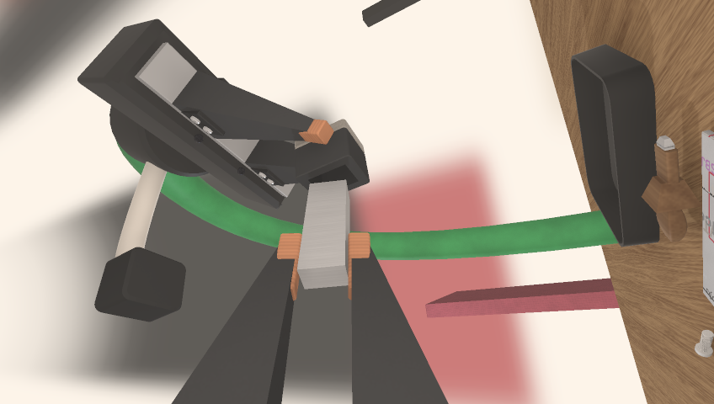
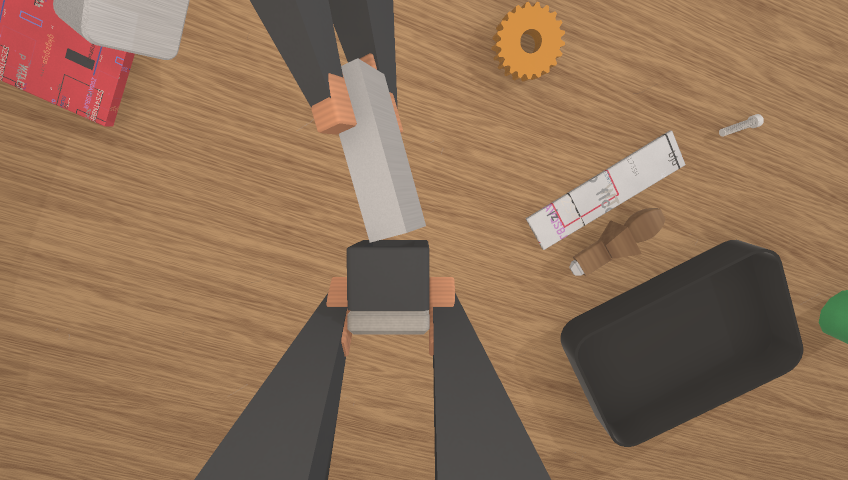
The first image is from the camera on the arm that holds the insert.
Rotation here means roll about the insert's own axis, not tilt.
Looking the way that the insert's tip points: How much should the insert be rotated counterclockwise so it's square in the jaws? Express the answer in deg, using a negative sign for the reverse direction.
-7
